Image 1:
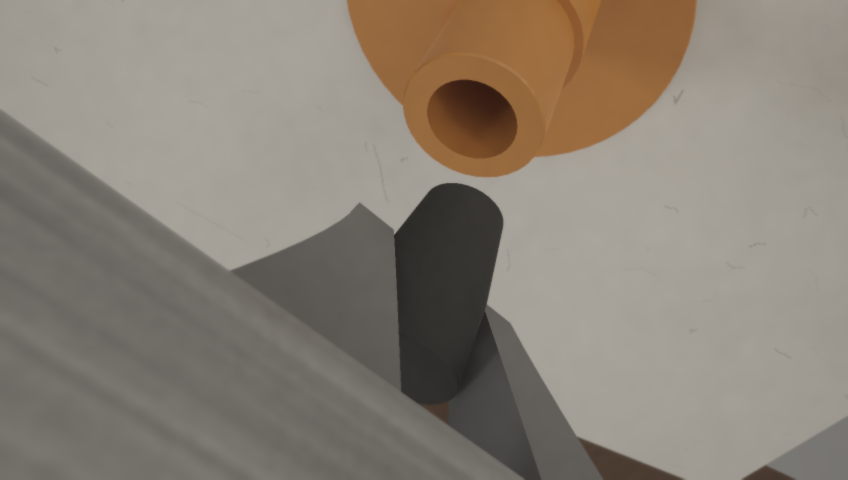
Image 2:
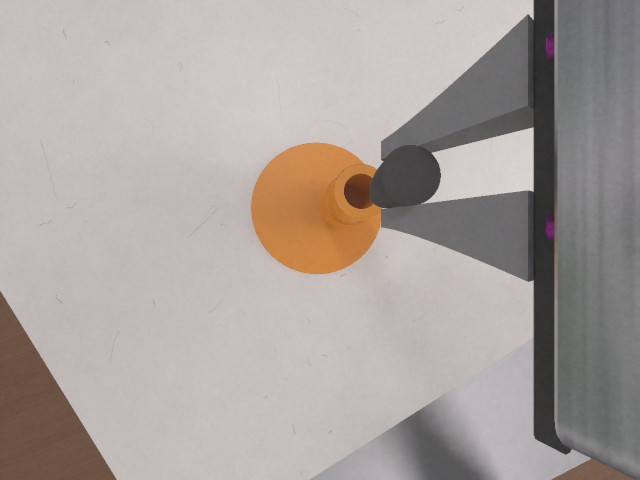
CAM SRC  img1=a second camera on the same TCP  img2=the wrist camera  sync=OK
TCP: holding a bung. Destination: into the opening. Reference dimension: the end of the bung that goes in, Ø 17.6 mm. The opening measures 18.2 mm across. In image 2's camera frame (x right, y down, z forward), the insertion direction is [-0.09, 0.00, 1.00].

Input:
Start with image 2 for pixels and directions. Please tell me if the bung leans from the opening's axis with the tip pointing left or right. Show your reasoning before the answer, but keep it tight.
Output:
Tip at (384, 191)
20 mm back along its center line: (400, 181)
If it were straight, that would be at (403, 182)
The difference has a component of 2.3 px left
At about 2.82 px/mm, that's 2.3 / 2.82 = 0.8 mm
Its rear end leans asin(0.8 / 20) = 2° that way, so its tip points right
So: Right
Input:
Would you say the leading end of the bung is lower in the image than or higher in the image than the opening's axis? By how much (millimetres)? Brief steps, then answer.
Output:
Tip at (384, 191), opening at (361, 191)
Gap along the axis ≈ 25.4 mm
Pushed straight in, it lands at (369, 200)
Its miss has a component of 8.6 px toward the bottom of the picture
Scale that way ≈ 1.95 px/mm
Offset = 8.6 / 1.95 = 4.4 mm
So: Lower, 4.4 mm
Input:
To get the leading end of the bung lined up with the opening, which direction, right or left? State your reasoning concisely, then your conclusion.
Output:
Tip at (384, 191), opening at (361, 191)
Gap along the axis ≈ 25.4 mm
Pushed straight in, it lands at (369, 200)
Its miss has a component of 8.2 px right
Scale that way ≈ 1.92 px/mm
Offset = 8.2 / 1.92 = 4.3 mm
So: Left
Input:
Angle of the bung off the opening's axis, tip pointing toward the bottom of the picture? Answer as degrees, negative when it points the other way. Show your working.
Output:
Tip at (384, 191)
20 mm back along its center line: (400, 181)
If it were straight, that would be at (403, 182)
The difference has a component of 0.5 px toward the top of the picture
At about 2.9 px/mm, that's 0.5 / 2.9 = 0.2 mm
Its rear end leans asin(0.2 / 20) = 1° that way, so its tip points toward the bottom of the picture
So: +1
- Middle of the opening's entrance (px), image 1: (471, 121)
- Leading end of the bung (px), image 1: (463, 214)
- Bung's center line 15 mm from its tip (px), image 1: (430, 283)
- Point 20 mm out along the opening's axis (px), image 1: (438, 187)
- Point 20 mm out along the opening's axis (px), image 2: (371, 183)
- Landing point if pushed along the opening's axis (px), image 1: (502, 124)
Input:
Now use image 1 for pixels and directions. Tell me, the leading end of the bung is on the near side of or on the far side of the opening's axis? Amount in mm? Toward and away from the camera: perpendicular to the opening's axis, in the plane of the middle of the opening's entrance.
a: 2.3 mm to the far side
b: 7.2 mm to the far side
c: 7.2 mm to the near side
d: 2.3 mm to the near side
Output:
d
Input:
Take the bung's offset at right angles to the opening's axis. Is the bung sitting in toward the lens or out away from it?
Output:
in
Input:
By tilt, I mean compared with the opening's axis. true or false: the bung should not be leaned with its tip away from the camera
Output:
false
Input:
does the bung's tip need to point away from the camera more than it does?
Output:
yes
